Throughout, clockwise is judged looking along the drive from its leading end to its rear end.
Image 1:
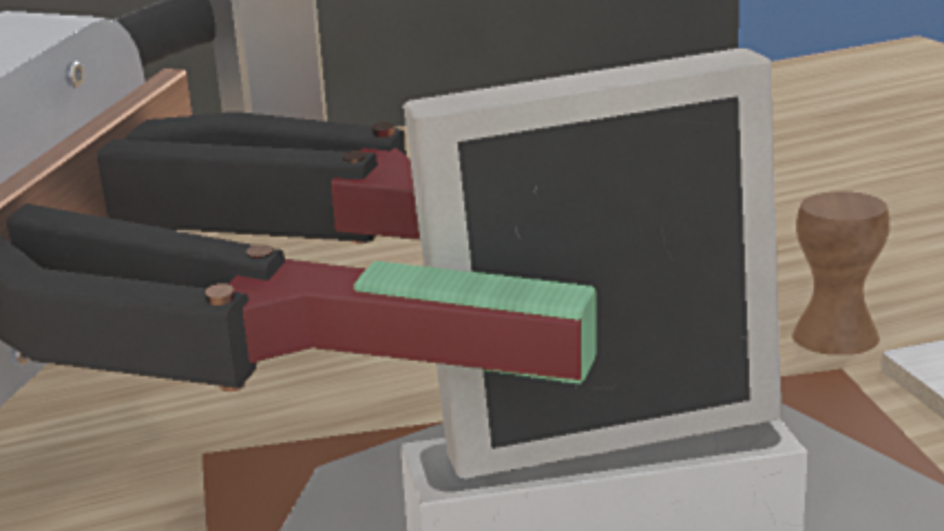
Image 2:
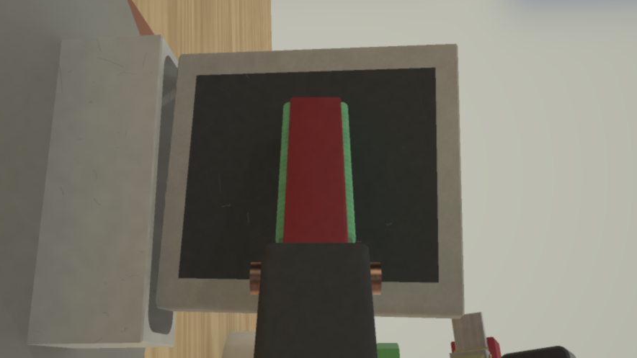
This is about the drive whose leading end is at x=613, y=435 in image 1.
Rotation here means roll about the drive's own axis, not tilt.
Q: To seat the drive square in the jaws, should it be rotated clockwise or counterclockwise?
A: counterclockwise
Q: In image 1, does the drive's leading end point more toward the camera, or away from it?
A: away
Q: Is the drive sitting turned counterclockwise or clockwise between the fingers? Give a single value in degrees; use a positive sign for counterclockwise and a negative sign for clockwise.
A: -32
